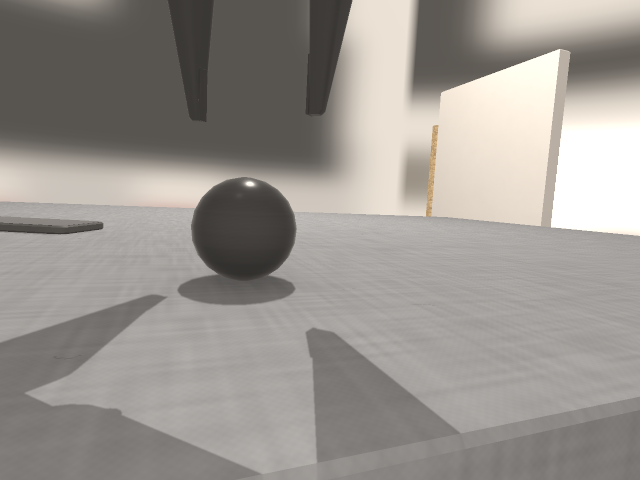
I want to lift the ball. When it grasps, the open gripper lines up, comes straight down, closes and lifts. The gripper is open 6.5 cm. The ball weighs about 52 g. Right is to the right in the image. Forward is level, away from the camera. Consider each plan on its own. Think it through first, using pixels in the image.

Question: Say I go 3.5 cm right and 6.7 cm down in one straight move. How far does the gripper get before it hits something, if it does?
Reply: Path of the gripper's tip: [251, 118] to [314, 251]
Height above the table: 8.5 cm to 1.7 cm
After 3.9 cm, a finger hits the ball at [231, 185].
Answer: About 3.9 cm

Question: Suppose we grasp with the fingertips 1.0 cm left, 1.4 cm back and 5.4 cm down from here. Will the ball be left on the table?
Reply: Open fingertips: [175, 219] and [280, 229]
Their height above the table: 3.1 cm
Way in: clear.
The fingers overlap it by 1.9 cm from their tips.
They meet a corner or a slope.
That's too steep for friction to hold.
Answer: Yes

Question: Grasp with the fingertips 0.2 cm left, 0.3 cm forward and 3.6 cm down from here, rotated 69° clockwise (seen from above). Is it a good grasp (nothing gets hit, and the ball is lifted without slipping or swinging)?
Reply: Open fingertips: [226, 187] and [261, 191]
Their height above the table: 4.8 cm
Way in: clear.
The fingers overlap it by 0.7 cm from their tips.
They meet a corner or a slope.
That's too steep for friction to hold.
Answer: No
